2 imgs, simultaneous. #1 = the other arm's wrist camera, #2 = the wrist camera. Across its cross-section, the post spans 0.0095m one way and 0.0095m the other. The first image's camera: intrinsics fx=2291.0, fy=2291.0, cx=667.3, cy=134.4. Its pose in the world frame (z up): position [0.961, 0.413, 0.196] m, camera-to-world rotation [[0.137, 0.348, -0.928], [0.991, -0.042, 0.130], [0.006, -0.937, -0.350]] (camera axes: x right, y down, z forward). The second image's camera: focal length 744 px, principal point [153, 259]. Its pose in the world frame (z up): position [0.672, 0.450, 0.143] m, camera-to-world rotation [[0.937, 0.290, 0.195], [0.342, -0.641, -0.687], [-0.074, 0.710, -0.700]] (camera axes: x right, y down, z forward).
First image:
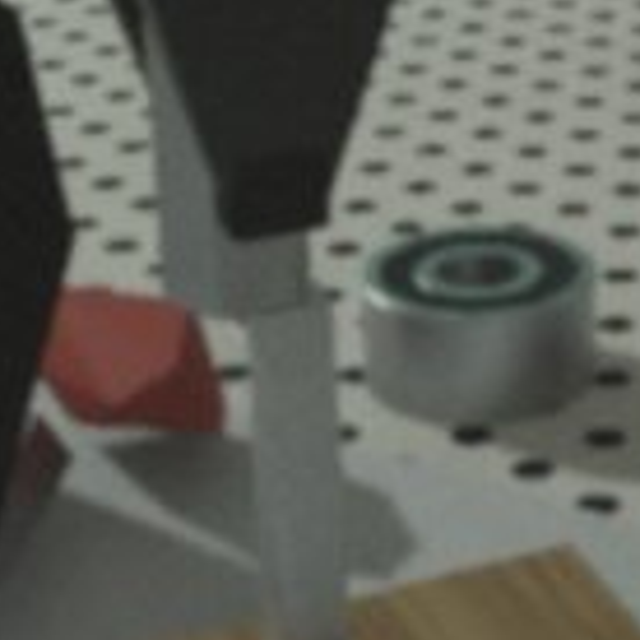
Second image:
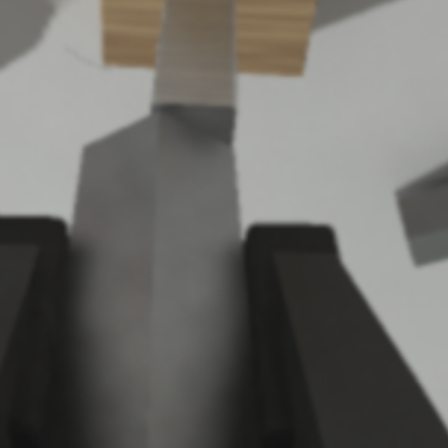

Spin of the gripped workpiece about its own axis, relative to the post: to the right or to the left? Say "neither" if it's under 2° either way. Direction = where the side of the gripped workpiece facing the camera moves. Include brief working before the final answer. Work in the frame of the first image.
Across its leading end, its midline runs from [183, 269] to [292, 307]
Matched to the post, that would run from [216, 258] to [259, 318]
So it's rolled about 31° to the right
=> right
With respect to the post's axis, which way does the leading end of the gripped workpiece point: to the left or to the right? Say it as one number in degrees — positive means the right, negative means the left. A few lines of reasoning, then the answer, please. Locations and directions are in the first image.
Leading end at [237, 288]
10 mm back along its center line: [233, 217]
If it were straight, that would be at [232, 216]
The difference has a component of 1.1 px to the right
At about 8.02 px/mm, that's 1.1 / 8.02 = 0.1 mm
Its rear end leans asin(0.1 / 10) = 1° that way, so its leading end points to the left
=> -1
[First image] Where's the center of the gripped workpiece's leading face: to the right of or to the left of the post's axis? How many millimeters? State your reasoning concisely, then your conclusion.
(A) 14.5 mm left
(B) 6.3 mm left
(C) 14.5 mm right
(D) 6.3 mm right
Leading end at [237, 288], post at [288, 294]
Gap along the axis ≈ 0.6 mm
Pushed straight on, it lands at [237, 292]
Its miss has a component of 50.1 px to the left
Scale that way ≈ 7.9 px/mm
Offset = 50.1 / 7.9 = 6.3 mm
=> B
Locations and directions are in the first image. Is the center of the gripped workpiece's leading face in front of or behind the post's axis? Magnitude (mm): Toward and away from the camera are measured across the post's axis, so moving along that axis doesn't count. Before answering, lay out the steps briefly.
The first image: leading end at [237, 288], post at [288, 294]
The second image: leading end at [158, 179], post at [191, 140]
Let g be the gap along the axis, d the offset away from the first image's camera, and s the offset to the right in the first image
s ≈ -6.3 mm
In the first image it looks 1.3 mm out along the axis: 0.91 g + 0.41 d = 1.3
In the second image it looks -3.6 mm across the axis (right is positive): -0.96 d + 0.28 s = -3.6
Solving: g = 0.6 mm, d = 1.9 mm
=> behind, 1.9 mm
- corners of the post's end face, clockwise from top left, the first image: [241, 287], [311, 274], [335, 301], [263, 315]
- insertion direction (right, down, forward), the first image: [-0.01, 0.94, 0.35]
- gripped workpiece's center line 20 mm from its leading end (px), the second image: [154, 308]
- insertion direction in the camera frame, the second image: [0.07, -0.71, 0.70]
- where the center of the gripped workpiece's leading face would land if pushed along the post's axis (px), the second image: [158, 176]
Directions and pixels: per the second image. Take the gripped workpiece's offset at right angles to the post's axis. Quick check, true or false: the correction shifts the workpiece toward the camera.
True
